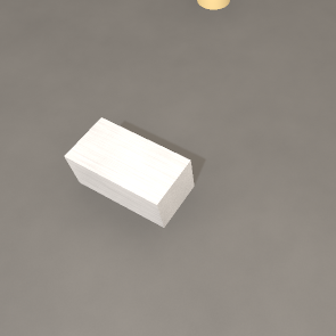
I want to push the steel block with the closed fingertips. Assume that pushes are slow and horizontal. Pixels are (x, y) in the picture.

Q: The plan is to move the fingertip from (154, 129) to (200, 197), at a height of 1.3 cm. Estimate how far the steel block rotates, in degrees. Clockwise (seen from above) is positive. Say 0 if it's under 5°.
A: 22
